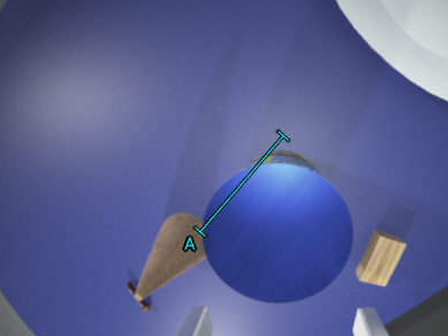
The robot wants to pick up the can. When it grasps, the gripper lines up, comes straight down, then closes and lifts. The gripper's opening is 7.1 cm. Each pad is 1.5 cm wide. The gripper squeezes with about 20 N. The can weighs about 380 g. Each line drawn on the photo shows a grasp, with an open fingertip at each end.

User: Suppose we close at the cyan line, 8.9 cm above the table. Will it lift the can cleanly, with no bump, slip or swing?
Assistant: No
